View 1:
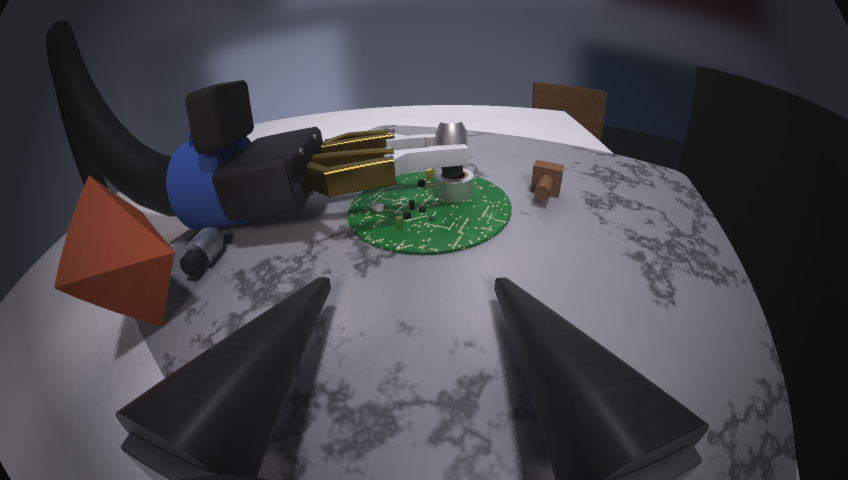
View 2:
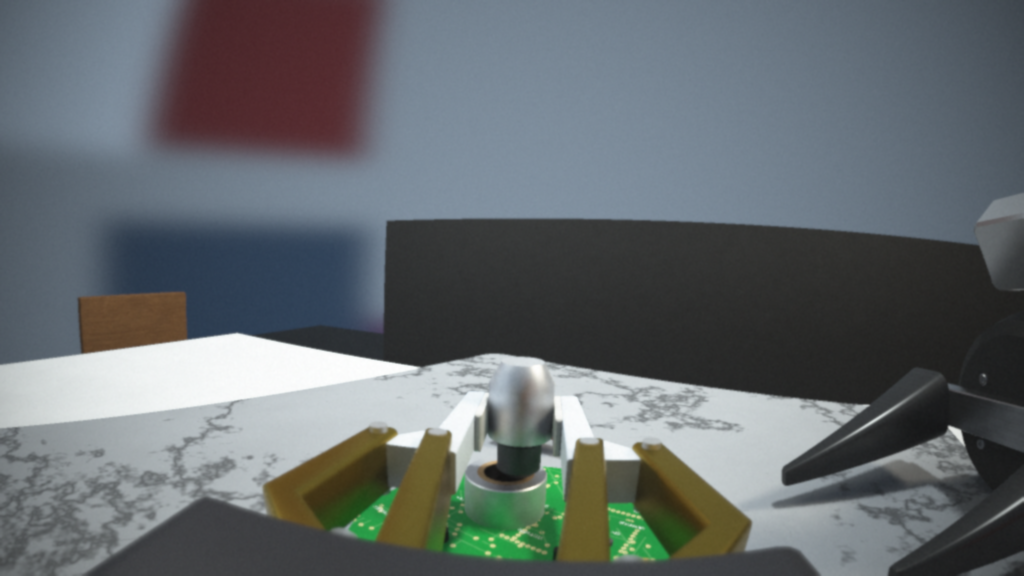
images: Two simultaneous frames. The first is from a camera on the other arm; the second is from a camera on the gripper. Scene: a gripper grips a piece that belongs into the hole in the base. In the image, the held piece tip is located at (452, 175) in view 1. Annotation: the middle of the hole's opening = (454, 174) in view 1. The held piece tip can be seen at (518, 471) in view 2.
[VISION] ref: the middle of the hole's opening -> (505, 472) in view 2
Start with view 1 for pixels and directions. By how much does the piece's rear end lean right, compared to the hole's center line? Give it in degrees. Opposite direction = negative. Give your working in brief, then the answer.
Lower end at (452, 175)
30 mm back along its center line: (451, 133)
If it were straight, that would be at (451, 133)
The difference has a component of 0.0 px left
At about 1.51 px/mm, that's 0.0 / 1.51 = 0.0 mm
Its rear end leans asin(0.0 / 30) = 0° that way
Final answer: 0
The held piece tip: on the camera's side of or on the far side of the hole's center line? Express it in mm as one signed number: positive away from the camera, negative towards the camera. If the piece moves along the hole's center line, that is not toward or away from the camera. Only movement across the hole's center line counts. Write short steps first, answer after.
View 1: lower end at (452, 175), hole at (454, 174)
View 2: lower end at (518, 471), hole at (505, 472)
Let g be the gap along the axis, d the offset away from view 1's camera, and s the offset to the right in view 1
s ≈ -1.5 mm
In view 1 it looks -0.3 mm out along the axis: 0.92 g + 0.39 d = -0.3
In view 2 it looks 4.1 mm across the axis (right is positive): -0.97 d + 0.23 s = 4.1
Solving: g = 1.6 mm, d = -4.6 mm
Final answer: -4.6
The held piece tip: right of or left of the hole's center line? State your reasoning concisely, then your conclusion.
Lower end at (452, 175), hole at (454, 174)
Gap along the axis ≈ 1.6 mm
Pushed straight in, it lands at (452, 177)
Its miss has a component of 2.2 px left
Scale that way ≈ 1.41 px/mm
Offset = 2.2 / 1.41 = 1.6 mm
Final answer: left
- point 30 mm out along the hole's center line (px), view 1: (453, 134)
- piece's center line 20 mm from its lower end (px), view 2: (520, 417)
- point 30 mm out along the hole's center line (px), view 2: (509, 390)
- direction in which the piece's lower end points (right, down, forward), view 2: [-0.04, 1.00, 0.05]
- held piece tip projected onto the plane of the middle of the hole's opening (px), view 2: (518, 475)
